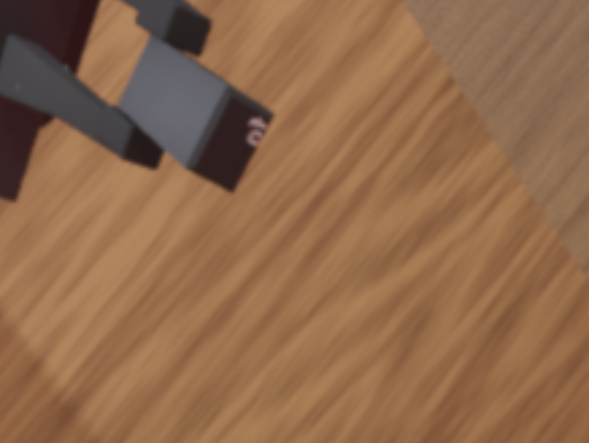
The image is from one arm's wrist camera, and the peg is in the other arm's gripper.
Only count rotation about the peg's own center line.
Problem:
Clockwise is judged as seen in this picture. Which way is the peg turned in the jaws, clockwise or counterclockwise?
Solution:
Clockwise

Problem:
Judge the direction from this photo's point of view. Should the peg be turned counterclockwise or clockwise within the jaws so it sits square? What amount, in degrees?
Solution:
Counterclockwise, 7 degrees
